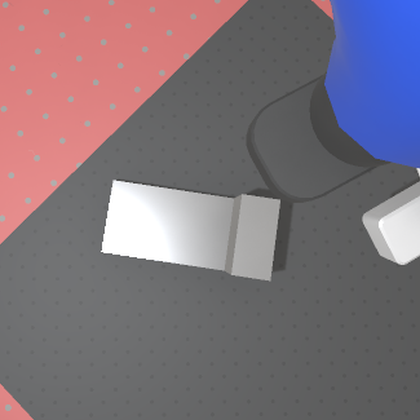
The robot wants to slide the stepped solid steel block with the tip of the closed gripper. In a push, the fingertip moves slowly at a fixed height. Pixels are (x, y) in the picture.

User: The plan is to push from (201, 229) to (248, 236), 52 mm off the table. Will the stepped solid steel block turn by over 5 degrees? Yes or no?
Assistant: No
